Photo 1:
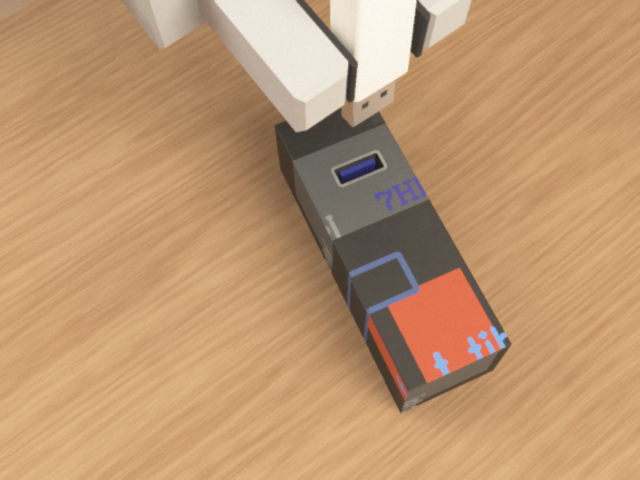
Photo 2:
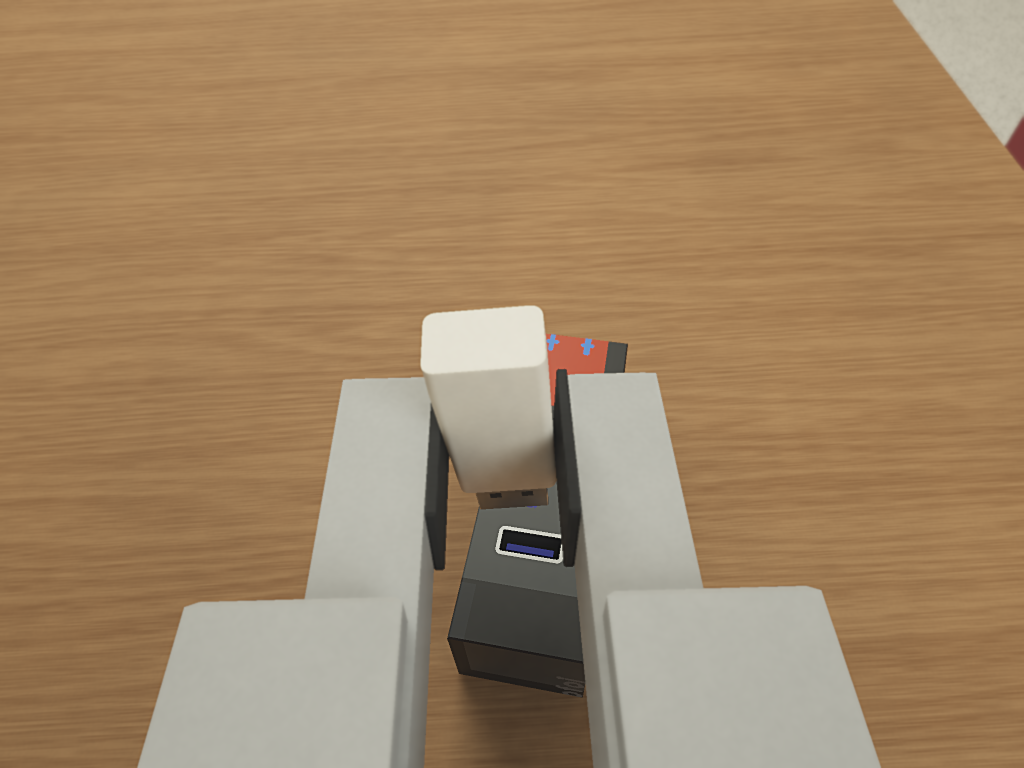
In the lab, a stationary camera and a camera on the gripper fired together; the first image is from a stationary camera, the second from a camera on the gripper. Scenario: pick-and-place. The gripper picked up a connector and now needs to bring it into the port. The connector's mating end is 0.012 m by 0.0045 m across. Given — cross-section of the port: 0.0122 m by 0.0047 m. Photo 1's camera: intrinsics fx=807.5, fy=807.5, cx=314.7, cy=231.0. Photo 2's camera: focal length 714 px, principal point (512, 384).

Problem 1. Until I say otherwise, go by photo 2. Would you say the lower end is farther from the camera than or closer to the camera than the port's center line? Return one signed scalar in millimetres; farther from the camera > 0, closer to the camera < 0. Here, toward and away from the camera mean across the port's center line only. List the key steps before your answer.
Photo 2: lower end at (513, 496), port at (530, 544)
Photo 1: lower end at (367, 108), port at (359, 168)
Let g be the gap along the axis, d the offset away from photo 2's camera, and s the offset to the right in photo 2
s ≈ -2.7 mm
In photo 2 it looks 8.3 mm out along the axis: 0.41 g + 0.91 d + 0.02 s = 8.3
In photo 1 it looks 13.8 mm out along the axis: 0.48 g - 0.67 d - 0.57 s = 13.8
Solving: g = 23.5 mm, d = -1.4 mm
Answer: -1.4
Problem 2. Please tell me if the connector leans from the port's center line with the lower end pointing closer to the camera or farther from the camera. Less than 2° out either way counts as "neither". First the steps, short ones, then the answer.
If it were straight, the connector would be seen about 28° from end-on
It's seen about 24° from end-on
Its back end leans 28 - 24 = 4° closer to the camera, so its lower end points farther from the camera
Answer: Farther
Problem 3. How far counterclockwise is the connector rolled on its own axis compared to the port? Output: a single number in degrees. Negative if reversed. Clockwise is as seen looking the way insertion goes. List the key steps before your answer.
Across its lower end, its midline runs from (479, 498) to (548, 493)
Matched to the port, that would run from (480, 491) to (547, 500)
So it's rolled about 12° counterclockwise
Answer: +12
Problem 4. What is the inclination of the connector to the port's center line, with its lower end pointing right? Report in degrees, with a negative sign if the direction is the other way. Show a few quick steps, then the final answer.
Lower end at (513, 496)
30 mm back along its center line: (496, 408)
If it were straight, that would be at (507, 396)
The difference has a component of 11.4 px left
At about 7.09 px/mm, that's 11.4 / 7.09 = 1.6 mm
Its back end leans asin(1.6 / 30) = 3° that way, so its lower end points right
Answer: +3
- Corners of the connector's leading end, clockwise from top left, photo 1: (340, 115), (381, 90), (393, 102), (352, 128)
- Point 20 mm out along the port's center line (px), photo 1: (361, 127)
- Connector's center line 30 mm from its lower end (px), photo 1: (372, 15)
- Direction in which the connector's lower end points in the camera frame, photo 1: [0.02, 0.48, 0.88]
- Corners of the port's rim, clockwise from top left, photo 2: (503, 528), (562, 538), (558, 560), (498, 550)
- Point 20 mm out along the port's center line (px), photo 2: (529, 498)
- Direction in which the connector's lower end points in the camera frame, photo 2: [0.08, 0.54, 0.84]
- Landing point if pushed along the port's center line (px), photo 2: (517, 551)
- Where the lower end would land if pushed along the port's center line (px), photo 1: (364, 159)
